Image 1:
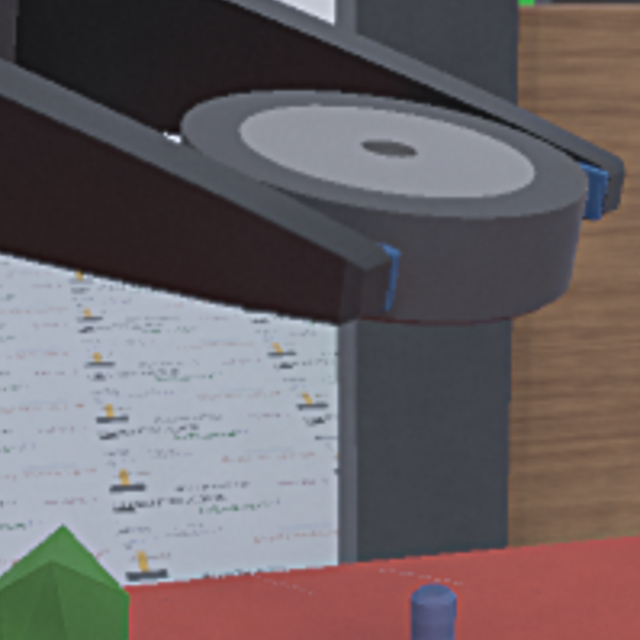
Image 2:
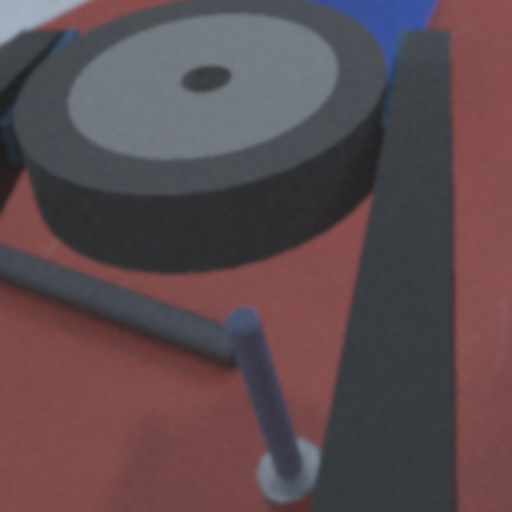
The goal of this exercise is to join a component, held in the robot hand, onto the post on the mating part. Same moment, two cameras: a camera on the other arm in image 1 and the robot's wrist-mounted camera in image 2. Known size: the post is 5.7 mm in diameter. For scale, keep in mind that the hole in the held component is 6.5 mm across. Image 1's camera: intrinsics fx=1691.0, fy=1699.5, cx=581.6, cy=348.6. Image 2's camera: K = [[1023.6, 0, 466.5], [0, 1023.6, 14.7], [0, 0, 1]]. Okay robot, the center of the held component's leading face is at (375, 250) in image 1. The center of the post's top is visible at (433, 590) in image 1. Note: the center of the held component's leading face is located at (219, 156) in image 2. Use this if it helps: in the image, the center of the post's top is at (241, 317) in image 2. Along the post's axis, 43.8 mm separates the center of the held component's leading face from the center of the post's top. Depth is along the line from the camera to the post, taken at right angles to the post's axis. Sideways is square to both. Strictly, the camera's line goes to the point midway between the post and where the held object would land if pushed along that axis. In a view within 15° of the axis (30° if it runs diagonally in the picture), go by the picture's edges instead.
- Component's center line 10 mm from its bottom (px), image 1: (386, 168)

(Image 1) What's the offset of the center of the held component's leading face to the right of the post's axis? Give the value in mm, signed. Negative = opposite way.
-7.2

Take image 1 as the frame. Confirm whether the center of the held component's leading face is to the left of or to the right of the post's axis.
Left
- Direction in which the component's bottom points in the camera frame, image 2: [0.02, 0.87, 0.49]
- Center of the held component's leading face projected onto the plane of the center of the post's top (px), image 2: (274, 342)

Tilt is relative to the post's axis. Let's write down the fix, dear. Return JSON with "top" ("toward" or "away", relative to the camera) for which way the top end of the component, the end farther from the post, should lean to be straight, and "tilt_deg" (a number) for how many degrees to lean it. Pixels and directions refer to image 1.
{"top": "away", "tilt_deg": 7}

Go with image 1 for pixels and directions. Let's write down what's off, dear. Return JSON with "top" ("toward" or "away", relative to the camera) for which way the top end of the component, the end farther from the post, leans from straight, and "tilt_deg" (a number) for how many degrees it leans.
{"top": "toward", "tilt_deg": 7}
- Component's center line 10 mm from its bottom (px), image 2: (208, 93)
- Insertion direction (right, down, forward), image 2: [0.05, 0.77, 0.64]
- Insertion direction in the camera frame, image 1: [-0.03, 0.96, 0.27]

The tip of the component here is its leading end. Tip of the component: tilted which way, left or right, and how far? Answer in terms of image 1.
8° to the left

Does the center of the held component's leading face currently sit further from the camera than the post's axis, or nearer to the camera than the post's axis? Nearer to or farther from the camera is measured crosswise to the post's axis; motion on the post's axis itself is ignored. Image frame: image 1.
Nearer

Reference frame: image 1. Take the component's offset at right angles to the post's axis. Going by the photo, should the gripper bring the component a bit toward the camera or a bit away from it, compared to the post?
A bit away from the camera, 2.9 mm.
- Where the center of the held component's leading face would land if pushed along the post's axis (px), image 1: (375, 600)
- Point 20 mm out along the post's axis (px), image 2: (216, 241)
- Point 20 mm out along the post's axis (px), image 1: (435, 437)

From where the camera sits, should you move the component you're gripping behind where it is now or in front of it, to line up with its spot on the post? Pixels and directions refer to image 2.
Behind
